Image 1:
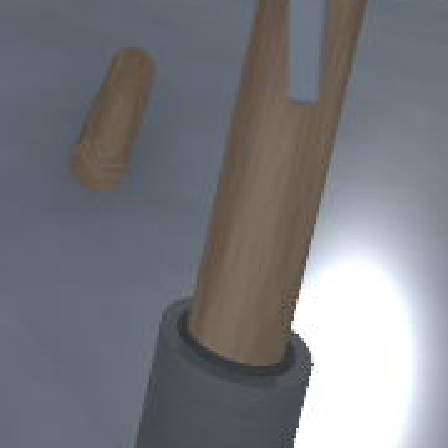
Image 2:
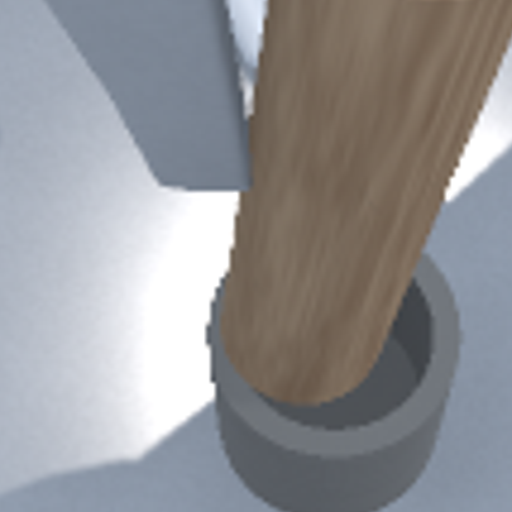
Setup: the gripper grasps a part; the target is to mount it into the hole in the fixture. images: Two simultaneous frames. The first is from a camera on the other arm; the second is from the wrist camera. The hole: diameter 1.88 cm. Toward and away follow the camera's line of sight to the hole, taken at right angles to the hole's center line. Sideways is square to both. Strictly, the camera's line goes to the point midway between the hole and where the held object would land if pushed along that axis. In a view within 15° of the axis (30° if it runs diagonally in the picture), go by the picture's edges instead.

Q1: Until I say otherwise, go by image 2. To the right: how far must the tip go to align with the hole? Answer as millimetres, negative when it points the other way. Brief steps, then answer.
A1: Tip at [302, 326], hole at [334, 333]
Gap along the axis ≈ 2.1 mm
Pushed straight in, it lands at [302, 332]
Its miss has a component of 32.2 px to the left
Scale that way ≈ 10.7 px/mm
Offset = 32.2 / 10.7 = 3.0 mm
So: 3.0
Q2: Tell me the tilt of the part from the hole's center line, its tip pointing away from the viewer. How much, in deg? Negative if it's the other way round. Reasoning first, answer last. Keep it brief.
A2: Tip at [302, 326]
50 mm back along its center line: [361, 114]
If it were straight, that would be at [305, 111]
The difference has a component of 1.0 px away from the viewer
At about 13.36 px/mm, that's 1.0 / 13.36 = 0.1 mm
Its top leans asin(0.1 / 50) = 0° that way
So: 0
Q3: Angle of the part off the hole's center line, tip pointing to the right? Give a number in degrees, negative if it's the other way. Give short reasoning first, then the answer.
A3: Tip at [302, 326]
50 mm back along its center line: [361, 114]
If it were straight, that would be at [305, 111]
The difference has a component of 56.6 px to the right
At about 14.51 px/mm, that's 56.6 / 14.51 = 3.9 mm
Its top leans asin(3.9 / 50) = 4° that way, so its tip points to the left
So: -4
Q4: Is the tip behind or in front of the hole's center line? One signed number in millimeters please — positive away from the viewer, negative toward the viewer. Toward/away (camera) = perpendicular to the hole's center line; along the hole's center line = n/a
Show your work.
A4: Image 2: tip at [302, 326], hole at [334, 333]
Image 1: tip at [235, 337], hole at [235, 339]
Let g be the gap along the axis, d the offset away from image 2's camera, and s the offset to the right in image 2
s ≈ -3.0 mm
In image 2 it looks 0.5 mm out along the axis: 0.29 g + 0.96 d + 0.03 s = 0.5
In image 1 it looks 0.3 mm out along the axis: 0.86 g + 0.01 d + 0.51 s = 0.3
Solving: g = 2.1 mm, d = 0.0 mm
So: 0.0
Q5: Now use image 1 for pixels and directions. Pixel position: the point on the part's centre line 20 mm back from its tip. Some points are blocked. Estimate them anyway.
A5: [262, 218]
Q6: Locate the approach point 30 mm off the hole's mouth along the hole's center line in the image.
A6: [274, 167]
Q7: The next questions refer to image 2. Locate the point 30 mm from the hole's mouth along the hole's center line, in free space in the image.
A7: [341, 223]
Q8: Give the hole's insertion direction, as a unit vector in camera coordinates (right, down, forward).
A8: [-0.13, 0.26, 0.96]
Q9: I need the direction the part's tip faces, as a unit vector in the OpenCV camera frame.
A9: [-0.21, 0.25, 0.94]
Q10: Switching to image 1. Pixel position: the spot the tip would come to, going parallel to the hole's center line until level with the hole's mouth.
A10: [233, 349]
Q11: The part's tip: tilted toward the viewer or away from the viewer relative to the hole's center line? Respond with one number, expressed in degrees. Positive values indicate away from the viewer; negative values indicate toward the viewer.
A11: -4
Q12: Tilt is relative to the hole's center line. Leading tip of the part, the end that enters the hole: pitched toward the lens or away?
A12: Toward the lens
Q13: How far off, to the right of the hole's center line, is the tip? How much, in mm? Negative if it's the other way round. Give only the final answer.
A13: -0.1
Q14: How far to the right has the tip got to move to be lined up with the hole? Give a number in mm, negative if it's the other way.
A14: 0.1
